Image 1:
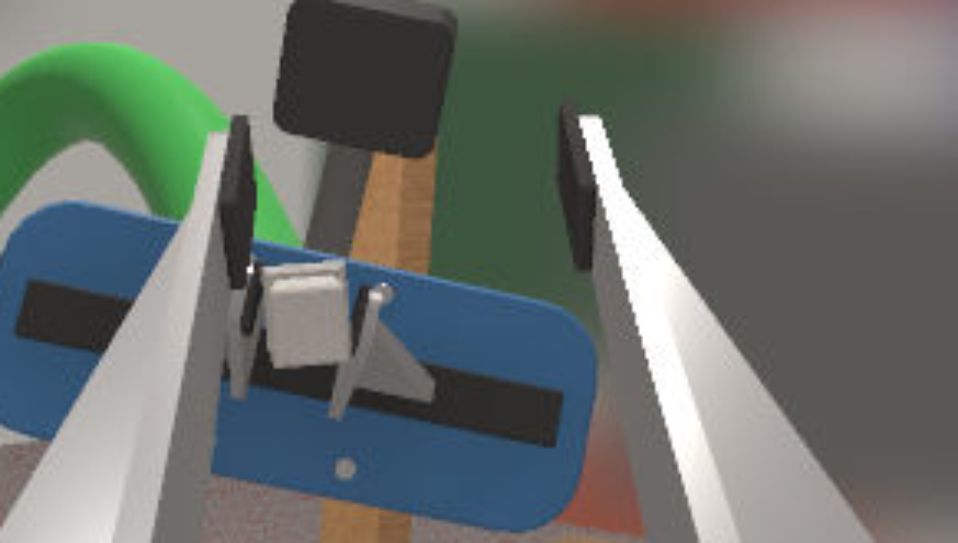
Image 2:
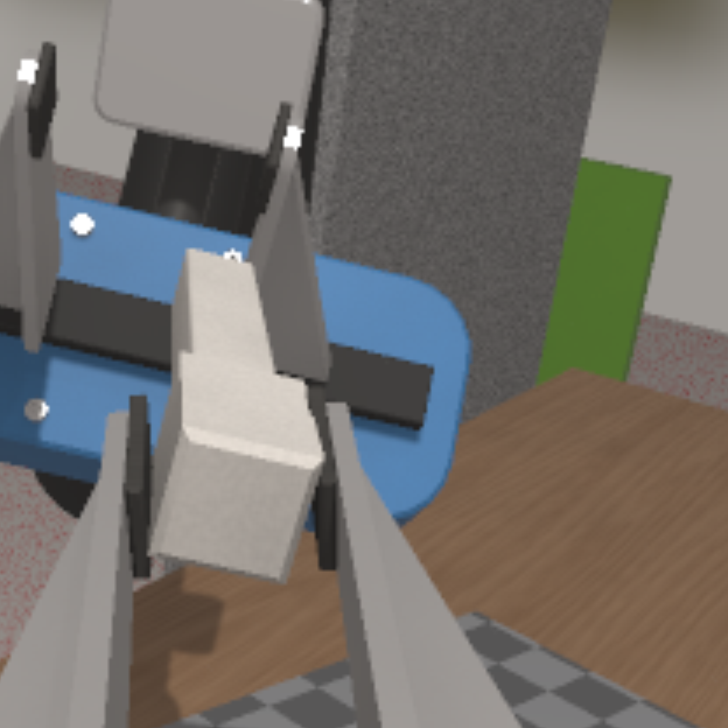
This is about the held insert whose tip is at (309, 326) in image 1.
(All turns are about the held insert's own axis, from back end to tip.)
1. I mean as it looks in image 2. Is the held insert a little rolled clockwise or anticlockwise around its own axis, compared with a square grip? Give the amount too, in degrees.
17° clockwise

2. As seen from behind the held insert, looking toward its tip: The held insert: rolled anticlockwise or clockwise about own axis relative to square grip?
Clockwise

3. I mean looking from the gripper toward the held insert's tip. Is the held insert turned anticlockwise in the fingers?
No

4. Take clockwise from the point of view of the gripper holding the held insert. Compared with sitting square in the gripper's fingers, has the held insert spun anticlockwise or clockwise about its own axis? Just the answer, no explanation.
Clockwise

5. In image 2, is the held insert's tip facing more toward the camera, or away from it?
Away
